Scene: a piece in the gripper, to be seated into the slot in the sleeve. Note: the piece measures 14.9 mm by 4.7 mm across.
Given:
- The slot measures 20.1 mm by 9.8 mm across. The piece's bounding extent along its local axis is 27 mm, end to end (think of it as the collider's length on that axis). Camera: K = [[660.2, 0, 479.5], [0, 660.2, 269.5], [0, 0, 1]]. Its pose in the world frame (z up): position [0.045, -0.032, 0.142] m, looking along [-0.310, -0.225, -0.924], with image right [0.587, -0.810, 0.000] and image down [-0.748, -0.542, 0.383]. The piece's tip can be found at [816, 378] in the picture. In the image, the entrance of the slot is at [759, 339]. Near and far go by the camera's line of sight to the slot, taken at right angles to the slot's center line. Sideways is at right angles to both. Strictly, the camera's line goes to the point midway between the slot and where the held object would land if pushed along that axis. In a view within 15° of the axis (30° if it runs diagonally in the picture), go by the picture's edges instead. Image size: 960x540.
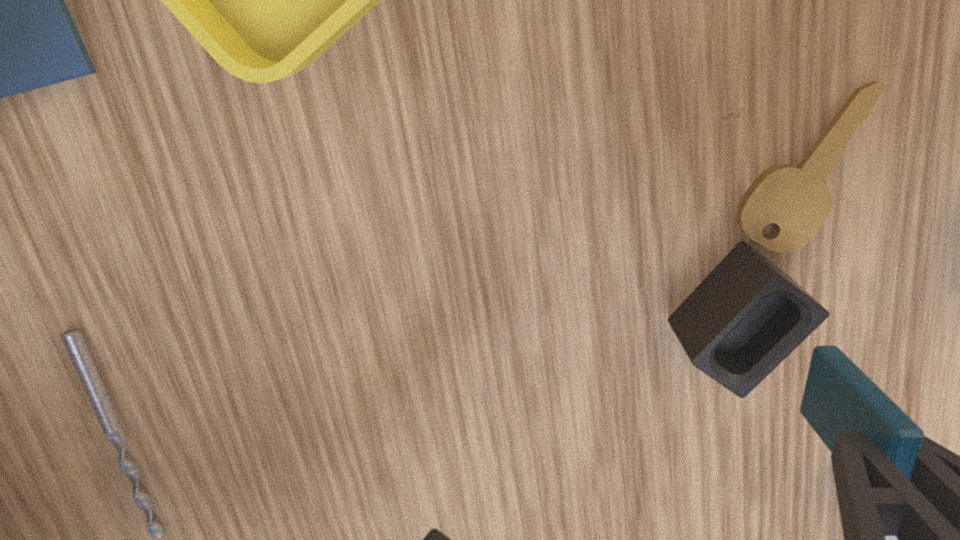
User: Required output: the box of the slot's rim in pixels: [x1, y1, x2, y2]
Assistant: [716, 297, 804, 378]
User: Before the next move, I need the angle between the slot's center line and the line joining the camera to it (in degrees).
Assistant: 35.9
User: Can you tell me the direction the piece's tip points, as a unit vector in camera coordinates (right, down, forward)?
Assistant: [0.00, -0.38, 0.92]
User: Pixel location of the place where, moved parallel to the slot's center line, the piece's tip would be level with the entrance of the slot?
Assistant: [782, 339]
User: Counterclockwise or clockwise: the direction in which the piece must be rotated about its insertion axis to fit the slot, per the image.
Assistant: clockwise
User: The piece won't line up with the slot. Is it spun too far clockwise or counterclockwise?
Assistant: It's spun 35.9° too far counterclockwise.
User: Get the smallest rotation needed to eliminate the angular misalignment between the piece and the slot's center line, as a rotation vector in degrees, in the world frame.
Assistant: [0, 0, 0]
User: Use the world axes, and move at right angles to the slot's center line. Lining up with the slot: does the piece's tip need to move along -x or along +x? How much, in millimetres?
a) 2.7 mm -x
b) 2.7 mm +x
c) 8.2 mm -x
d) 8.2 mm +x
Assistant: a
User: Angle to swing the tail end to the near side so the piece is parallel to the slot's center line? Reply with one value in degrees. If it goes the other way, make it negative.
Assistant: 0.0
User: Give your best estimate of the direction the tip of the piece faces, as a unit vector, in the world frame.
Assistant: [0.00, 0.00, -1.00]
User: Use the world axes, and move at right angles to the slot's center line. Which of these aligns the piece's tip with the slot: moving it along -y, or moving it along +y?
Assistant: +y
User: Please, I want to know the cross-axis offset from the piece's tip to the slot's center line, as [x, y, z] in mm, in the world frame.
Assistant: [-2.7, 4.0, 0.0]
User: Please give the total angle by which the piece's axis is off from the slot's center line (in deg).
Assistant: 0.0
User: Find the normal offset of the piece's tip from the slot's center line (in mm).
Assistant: 4.8
